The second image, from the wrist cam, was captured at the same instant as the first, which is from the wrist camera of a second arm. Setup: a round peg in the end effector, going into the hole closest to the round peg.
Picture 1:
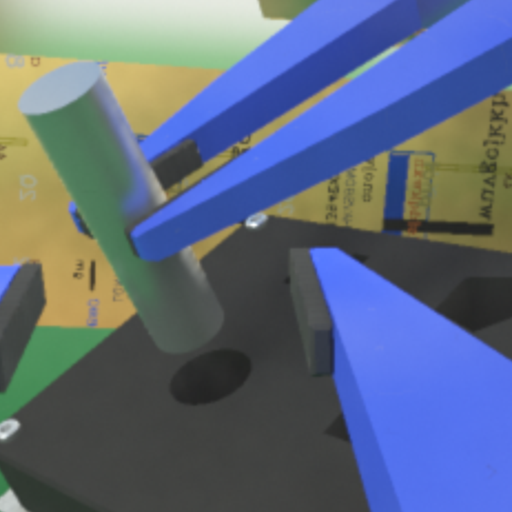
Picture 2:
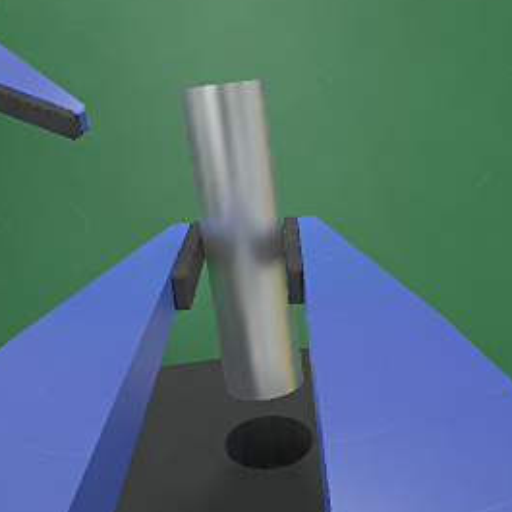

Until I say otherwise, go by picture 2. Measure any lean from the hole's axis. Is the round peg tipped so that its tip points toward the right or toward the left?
Its tip points toward the right.
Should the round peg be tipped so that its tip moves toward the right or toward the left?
Its tip should move toward the left.
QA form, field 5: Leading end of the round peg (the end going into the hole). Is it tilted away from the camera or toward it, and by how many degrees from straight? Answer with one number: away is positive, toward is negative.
-7°
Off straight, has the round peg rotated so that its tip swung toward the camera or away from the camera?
Toward the camera
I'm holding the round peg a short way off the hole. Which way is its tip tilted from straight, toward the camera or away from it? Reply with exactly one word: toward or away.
toward
